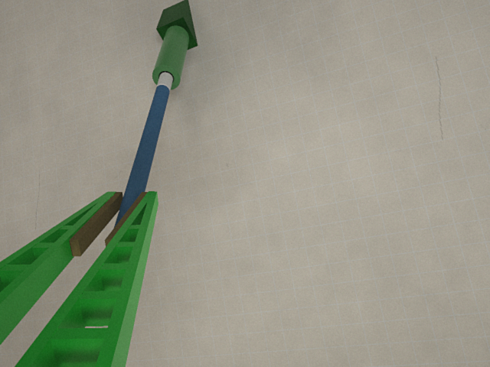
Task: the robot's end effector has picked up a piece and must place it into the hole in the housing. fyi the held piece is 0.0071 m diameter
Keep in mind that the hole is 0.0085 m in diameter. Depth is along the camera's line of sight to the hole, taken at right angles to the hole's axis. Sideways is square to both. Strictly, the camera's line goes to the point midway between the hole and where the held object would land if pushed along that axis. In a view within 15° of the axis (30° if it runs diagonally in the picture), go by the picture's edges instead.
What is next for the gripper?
Shift the piece 0.6 mm away from the camera. Then slide it straight in.
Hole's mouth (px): (166, 78)
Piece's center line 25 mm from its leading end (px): (159, 103)
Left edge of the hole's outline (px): (158, 75)
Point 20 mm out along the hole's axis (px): (160, 98)
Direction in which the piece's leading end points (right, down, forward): [-0.02, -0.75, 0.66]
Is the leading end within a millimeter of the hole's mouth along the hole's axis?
Yes
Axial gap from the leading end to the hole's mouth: 0.2 mm
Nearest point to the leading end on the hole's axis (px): (166, 78)
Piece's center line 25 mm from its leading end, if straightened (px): (159, 103)
